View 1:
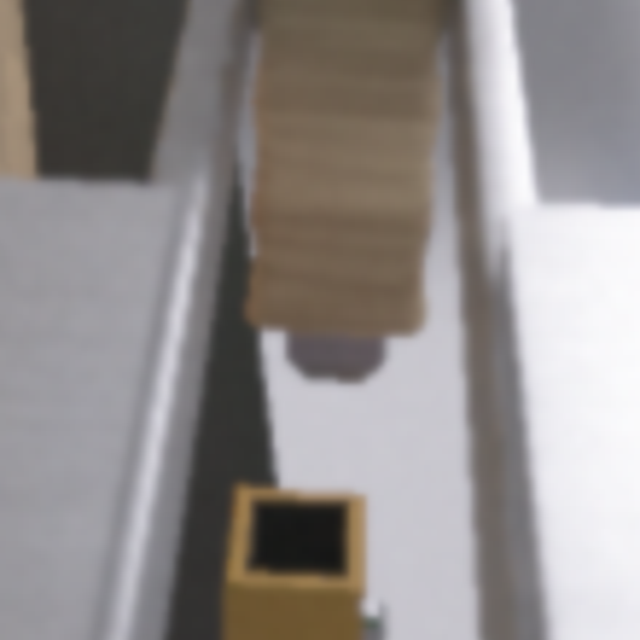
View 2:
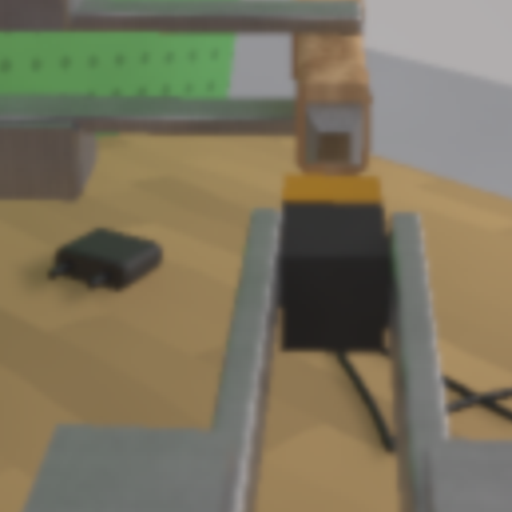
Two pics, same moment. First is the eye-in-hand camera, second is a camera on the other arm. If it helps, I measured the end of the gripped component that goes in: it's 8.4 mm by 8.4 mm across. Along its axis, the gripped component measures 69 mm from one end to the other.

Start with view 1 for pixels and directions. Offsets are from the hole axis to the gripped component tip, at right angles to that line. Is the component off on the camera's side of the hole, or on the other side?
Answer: the other side

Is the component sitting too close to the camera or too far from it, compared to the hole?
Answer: Too far

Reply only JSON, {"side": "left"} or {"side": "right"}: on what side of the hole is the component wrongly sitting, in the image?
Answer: {"side": "right"}

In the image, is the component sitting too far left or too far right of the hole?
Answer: Right

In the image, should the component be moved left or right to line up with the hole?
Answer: Left
